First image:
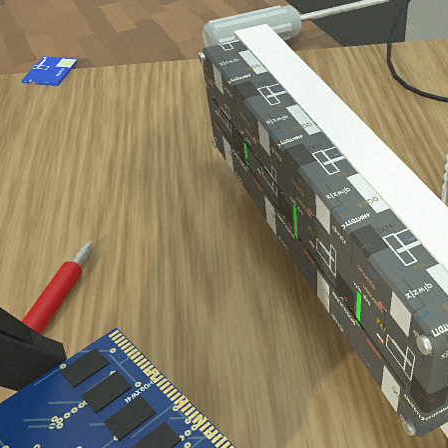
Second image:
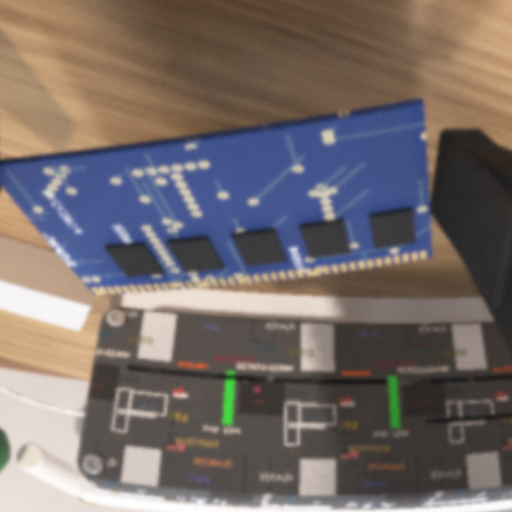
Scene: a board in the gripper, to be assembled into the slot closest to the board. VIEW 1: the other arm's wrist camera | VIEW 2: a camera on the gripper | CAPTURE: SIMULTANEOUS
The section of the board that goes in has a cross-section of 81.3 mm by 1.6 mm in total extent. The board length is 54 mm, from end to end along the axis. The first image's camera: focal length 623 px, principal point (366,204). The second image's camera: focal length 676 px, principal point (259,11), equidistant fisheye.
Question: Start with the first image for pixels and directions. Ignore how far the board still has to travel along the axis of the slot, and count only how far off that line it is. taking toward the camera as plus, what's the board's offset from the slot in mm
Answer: +1.8 mm

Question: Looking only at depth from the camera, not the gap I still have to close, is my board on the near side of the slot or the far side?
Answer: It's on the near side.

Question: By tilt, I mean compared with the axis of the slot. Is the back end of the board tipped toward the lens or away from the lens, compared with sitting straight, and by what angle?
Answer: Toward the lens, 10.0°

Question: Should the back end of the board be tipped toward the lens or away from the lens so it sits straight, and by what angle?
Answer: Away from the lens, 10.0°

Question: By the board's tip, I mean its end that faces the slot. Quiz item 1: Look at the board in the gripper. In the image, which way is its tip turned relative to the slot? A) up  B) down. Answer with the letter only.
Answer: A

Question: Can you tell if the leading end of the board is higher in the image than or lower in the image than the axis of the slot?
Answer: Lower

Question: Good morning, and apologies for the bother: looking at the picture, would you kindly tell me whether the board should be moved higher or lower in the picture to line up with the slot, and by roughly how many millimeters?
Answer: Higher, by 4.9 mm

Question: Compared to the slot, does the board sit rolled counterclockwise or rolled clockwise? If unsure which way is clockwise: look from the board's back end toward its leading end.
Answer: Counterclockwise

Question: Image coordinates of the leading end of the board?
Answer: (182,394)

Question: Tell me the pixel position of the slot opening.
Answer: (346,304)

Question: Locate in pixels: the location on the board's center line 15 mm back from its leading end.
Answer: (143,425)

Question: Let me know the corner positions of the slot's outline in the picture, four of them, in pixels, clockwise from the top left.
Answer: (300,238), (403,383), (402,386), (300,241)

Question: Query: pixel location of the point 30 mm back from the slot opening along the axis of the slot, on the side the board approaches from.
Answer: (274,337)

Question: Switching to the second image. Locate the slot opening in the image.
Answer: (257,378)

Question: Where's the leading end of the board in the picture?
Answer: (256,280)

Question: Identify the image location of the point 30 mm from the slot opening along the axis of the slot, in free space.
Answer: (265,344)

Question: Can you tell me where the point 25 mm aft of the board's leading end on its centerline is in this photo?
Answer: (228,225)

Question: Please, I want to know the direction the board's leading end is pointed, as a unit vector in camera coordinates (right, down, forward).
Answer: [0.22, 0.75, 0.62]

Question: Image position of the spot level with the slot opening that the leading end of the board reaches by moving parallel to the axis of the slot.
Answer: (241,374)

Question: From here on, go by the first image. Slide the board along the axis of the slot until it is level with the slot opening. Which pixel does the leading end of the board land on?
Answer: (353,316)
